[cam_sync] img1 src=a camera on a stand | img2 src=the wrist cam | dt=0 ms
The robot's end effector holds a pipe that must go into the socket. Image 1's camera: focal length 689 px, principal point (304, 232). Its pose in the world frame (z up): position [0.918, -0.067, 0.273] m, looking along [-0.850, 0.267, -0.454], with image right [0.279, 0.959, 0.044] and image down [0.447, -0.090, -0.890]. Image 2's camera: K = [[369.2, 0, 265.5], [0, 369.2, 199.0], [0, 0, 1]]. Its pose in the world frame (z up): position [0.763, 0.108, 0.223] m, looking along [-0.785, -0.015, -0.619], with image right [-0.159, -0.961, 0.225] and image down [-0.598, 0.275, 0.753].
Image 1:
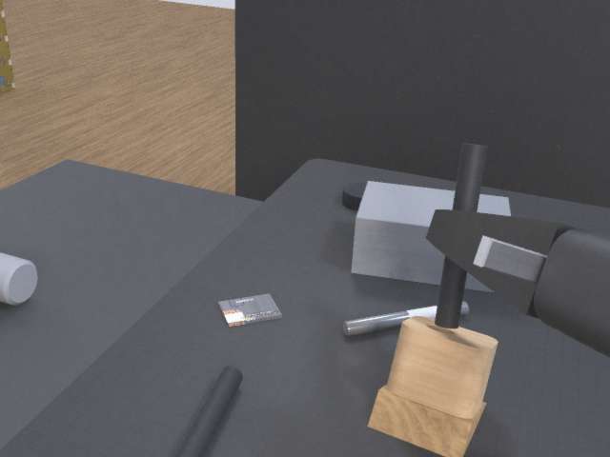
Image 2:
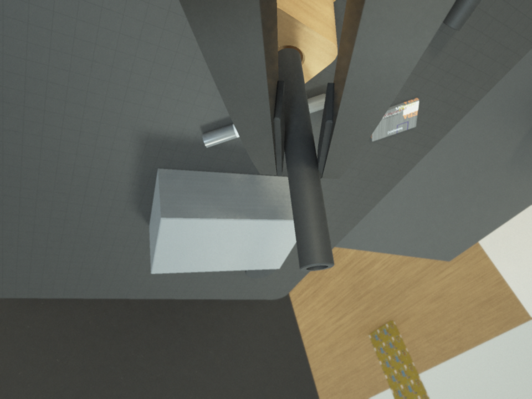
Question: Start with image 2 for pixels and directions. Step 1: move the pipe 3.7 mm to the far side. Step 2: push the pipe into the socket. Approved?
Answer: Not yet. Tilt the pipe's tail end 5 deg left, pivoting on its tip. Then make that move, and guide it straight in.
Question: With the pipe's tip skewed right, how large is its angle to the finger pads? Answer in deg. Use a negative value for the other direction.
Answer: -11
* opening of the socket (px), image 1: (441, 328)
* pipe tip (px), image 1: (446, 325)
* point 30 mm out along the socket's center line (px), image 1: (456, 269)
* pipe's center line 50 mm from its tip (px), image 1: (462, 222)
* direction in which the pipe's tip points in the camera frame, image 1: [-0.12, 0.98, 0.14]
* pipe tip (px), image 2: (286, 58)
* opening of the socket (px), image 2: (286, 59)
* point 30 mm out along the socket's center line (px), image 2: (287, 119)
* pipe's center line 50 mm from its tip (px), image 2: (302, 167)
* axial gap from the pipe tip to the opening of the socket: 2.9 mm
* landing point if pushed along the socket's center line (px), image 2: (286, 52)
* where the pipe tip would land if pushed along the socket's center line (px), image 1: (444, 331)
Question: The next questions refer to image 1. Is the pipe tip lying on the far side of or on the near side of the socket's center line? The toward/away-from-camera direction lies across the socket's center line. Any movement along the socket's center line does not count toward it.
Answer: near side
